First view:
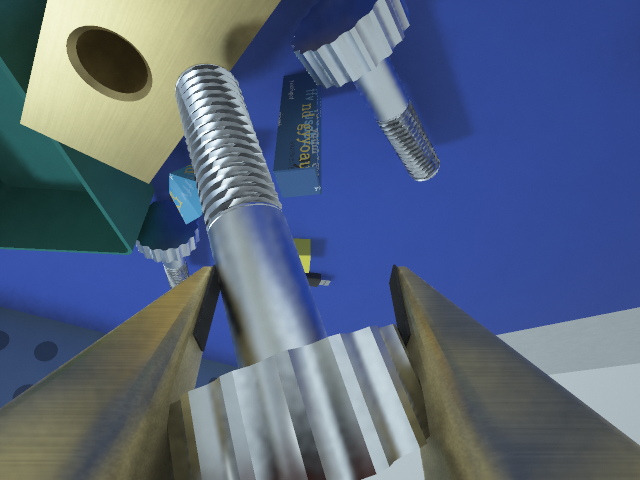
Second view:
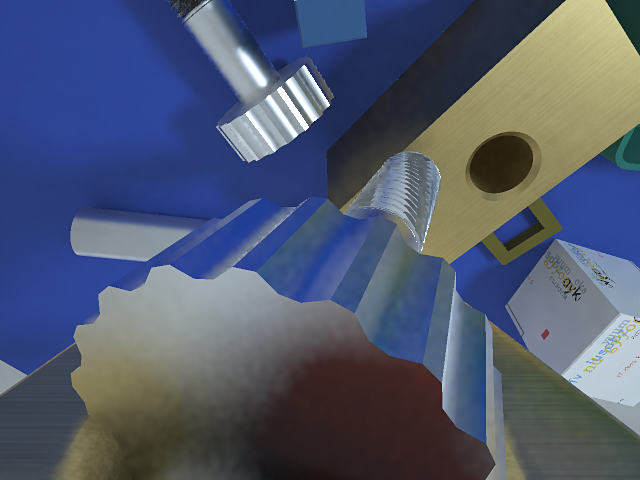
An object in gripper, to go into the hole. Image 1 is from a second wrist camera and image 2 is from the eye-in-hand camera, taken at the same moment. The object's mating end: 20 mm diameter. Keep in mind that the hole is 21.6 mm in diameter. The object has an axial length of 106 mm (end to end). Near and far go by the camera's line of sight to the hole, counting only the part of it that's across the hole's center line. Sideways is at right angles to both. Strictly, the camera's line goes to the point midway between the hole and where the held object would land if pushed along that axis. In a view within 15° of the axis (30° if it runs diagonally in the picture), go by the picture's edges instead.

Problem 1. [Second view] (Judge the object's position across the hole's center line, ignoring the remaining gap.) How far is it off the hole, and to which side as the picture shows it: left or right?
34.3 mm to the left
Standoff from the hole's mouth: 12.1 mm
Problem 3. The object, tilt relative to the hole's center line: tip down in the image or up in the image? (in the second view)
Down
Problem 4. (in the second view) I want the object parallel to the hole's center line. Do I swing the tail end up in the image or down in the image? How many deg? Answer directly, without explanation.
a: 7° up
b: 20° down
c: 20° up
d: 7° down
d
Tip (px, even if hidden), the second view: [409, 180]
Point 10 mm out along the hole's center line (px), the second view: [514, 180]
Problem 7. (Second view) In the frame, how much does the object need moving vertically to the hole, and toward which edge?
0.9 mm, toward the bottom edge
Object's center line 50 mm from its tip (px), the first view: [245, 219]
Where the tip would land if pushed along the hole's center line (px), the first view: [214, 69]
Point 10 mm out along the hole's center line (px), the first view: [100, 83]
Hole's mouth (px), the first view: [111, 67]
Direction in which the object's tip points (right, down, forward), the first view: [-0.33, -0.84, 0.42]
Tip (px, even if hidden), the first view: [207, 90]
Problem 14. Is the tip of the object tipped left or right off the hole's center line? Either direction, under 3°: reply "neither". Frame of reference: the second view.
Right
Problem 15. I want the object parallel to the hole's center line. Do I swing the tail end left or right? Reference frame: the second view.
Right
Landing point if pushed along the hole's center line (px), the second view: [403, 165]
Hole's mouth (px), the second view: [503, 167]
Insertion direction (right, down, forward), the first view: [0.00, -0.83, 0.56]
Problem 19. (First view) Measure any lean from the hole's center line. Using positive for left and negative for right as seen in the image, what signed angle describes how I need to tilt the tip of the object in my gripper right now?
-19°
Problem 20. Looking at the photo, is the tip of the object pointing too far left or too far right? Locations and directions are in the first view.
It's pointing too far left.
